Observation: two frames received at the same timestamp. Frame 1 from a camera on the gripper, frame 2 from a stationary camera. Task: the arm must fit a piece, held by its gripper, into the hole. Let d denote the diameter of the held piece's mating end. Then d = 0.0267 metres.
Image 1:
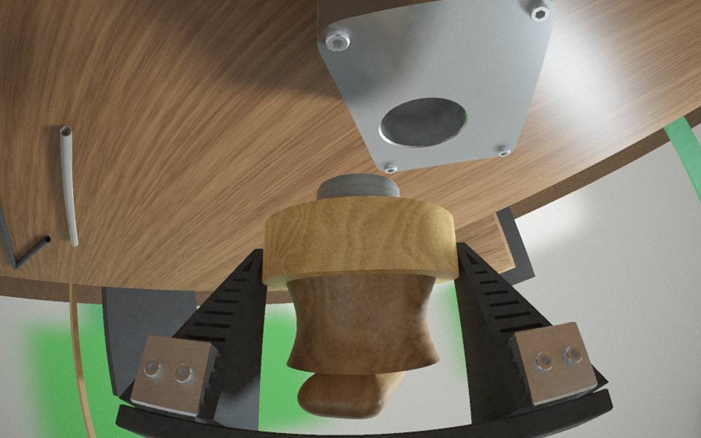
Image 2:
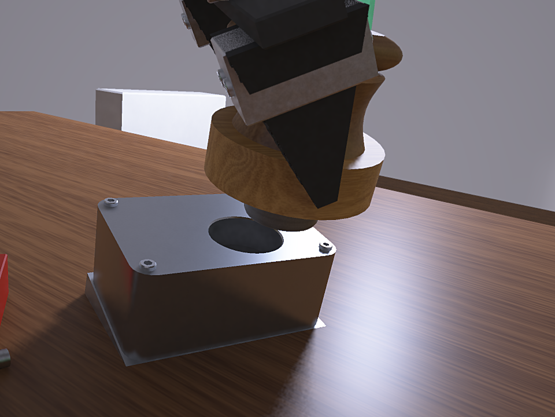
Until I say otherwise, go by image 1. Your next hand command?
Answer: Swing the piece's tail end 2.0° to the right, pivoting on its tip. Shift the piece 24.7 mm to the right. Then guide it straight in.
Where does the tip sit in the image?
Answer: [357, 190]
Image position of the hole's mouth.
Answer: [423, 125]
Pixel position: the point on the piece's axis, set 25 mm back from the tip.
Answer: [360, 267]
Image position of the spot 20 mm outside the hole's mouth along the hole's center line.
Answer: [433, 177]
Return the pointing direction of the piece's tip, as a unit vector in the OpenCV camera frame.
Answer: [-0.03, -0.95, 0.32]
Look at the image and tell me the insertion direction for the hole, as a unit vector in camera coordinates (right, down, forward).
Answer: [-0.06, -0.95, 0.32]
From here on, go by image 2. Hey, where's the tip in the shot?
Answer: [280, 213]
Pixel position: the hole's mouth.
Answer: [245, 233]
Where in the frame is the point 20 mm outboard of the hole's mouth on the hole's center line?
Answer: [254, 188]
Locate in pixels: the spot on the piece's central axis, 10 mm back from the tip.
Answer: [286, 188]
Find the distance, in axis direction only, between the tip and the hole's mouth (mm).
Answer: 21.3
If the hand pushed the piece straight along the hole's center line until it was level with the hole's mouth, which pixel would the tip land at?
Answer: [269, 265]
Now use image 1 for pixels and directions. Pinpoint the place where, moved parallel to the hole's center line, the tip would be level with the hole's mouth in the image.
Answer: [353, 134]
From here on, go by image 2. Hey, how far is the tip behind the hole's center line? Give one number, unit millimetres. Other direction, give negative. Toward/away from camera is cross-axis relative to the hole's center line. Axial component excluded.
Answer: -21.9
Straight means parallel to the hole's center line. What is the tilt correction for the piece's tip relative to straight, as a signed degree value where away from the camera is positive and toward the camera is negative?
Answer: -1.9°
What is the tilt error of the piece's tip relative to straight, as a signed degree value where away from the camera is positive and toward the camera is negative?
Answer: +1.9°
